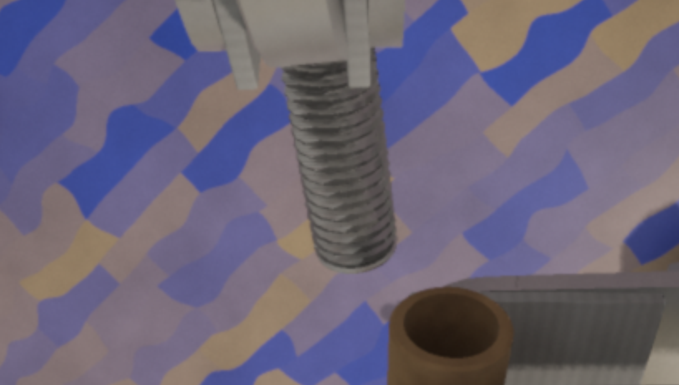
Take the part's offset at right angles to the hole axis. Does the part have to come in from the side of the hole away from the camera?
Yes
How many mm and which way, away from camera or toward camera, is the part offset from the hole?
8.9 mm away from the camera.
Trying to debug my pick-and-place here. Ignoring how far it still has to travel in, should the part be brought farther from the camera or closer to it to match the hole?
Closer
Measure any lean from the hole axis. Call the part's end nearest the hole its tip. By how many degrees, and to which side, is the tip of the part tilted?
6° to the right
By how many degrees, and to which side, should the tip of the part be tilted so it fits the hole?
6° to the left
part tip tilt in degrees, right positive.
6
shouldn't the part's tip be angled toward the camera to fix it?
yes
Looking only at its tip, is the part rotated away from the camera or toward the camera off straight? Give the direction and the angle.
Away from the camera, 3°
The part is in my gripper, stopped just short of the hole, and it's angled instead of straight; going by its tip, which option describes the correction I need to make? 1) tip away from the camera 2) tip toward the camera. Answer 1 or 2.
2
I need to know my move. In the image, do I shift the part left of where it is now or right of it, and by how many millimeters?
Right of it, 11.3 mm
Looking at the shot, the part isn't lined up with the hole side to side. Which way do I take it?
Right
